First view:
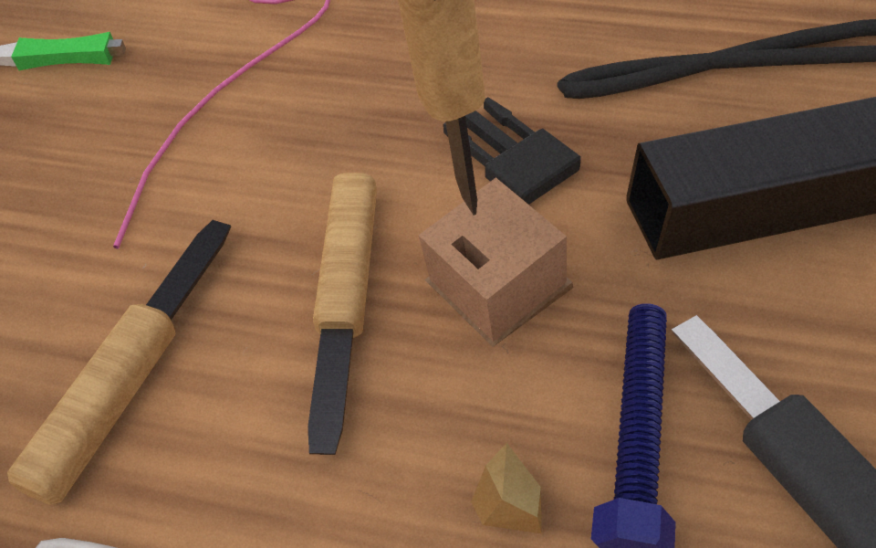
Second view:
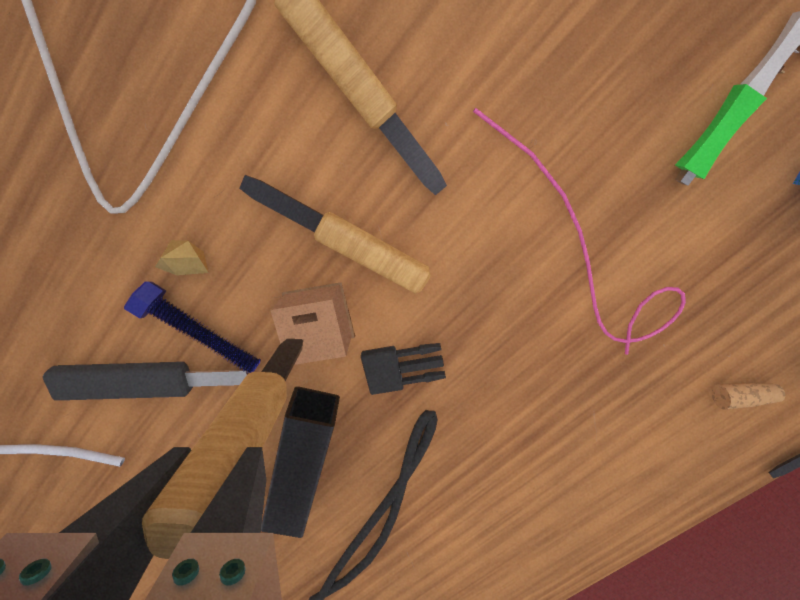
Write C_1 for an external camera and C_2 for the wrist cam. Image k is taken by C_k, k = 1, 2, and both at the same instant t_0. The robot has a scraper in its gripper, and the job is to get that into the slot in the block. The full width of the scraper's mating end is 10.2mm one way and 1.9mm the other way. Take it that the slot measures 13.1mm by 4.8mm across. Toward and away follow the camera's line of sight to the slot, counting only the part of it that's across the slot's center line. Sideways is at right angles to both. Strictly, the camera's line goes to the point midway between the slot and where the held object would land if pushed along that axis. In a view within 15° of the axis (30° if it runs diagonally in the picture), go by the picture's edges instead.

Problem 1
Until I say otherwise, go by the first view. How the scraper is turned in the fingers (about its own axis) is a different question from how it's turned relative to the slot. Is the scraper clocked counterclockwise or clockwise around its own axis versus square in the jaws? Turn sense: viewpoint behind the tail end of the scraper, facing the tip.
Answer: Clockwise

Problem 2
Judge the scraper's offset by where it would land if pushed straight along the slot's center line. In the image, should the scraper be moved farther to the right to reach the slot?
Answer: No

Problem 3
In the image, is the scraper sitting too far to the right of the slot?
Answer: Yes

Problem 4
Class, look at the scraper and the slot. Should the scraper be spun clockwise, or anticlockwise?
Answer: anticlockwise

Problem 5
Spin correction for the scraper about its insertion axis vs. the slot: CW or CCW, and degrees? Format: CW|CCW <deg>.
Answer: CCW 14

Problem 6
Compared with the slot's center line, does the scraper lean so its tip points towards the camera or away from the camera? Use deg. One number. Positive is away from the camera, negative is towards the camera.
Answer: 0
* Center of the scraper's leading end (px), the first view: (469, 205)
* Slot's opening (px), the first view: (470, 252)
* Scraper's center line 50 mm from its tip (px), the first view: (448, 77)
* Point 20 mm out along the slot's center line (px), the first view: (463, 213)
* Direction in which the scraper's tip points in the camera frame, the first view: [0.13, 0.53, 0.84]
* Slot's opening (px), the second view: (304, 318)
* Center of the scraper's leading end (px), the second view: (295, 339)
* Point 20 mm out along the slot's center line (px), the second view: (295, 334)
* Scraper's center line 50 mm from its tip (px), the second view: (260, 398)
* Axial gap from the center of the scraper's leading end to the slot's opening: 21.6 mm
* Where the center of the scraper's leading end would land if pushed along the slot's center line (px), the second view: (305, 322)
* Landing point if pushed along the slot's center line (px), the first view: (476, 248)
